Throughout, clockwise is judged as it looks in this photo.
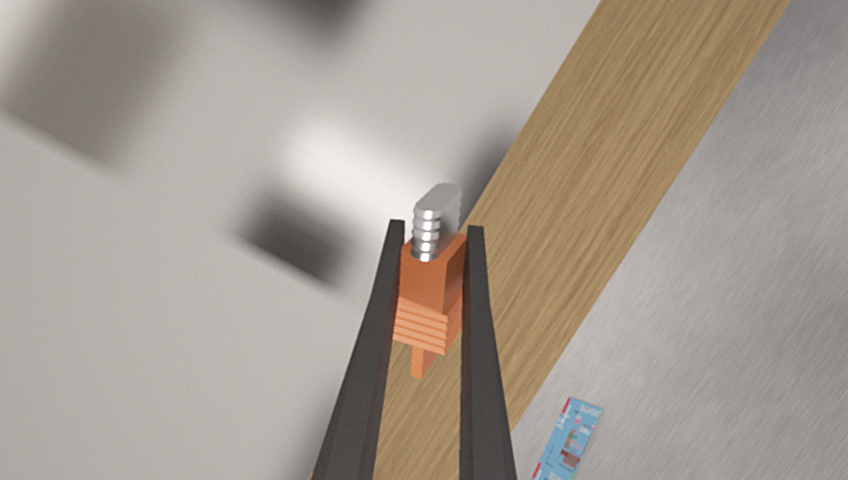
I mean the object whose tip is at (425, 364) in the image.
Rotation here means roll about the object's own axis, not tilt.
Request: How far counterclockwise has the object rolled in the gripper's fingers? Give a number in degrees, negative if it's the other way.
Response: -20
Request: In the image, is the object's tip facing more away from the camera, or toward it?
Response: away
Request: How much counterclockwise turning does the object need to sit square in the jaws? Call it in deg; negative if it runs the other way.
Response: 20
